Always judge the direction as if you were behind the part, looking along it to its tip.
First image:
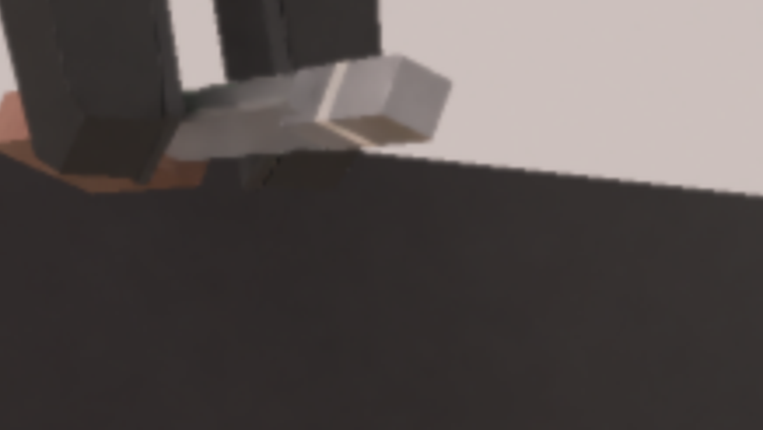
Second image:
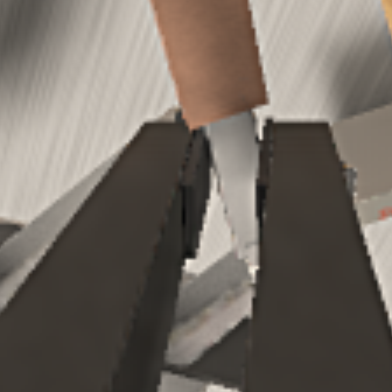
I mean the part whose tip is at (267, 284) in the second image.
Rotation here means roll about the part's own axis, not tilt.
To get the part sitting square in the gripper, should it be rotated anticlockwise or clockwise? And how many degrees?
clockwise, 20 deg

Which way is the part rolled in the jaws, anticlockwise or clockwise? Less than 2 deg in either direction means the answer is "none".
anticlockwise
